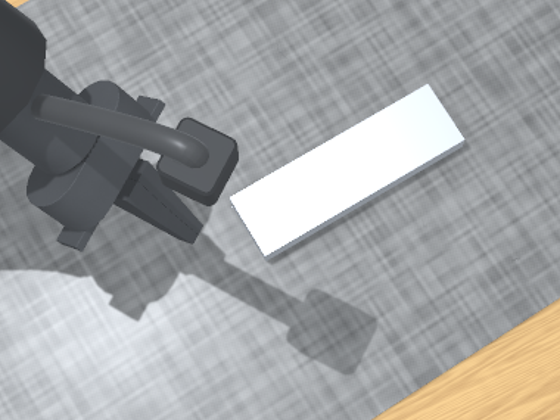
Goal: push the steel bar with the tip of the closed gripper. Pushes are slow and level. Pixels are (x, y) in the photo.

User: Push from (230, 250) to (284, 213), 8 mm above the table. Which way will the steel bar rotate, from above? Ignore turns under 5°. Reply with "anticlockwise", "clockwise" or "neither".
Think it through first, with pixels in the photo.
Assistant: In the photo, it goes mostly right.
The center of mass is at (347, 171).
The push's line passes through the center of mass.
Pushing right, through the center of mass, slides it with almost no turn.
Answer: neither
